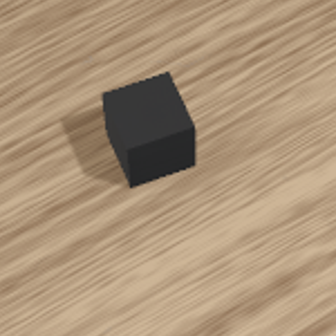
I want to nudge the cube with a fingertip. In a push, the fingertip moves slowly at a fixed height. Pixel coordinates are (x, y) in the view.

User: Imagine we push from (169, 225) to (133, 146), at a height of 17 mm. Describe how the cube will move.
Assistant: It slides, and turns clockwise by about 30° (seen from above).
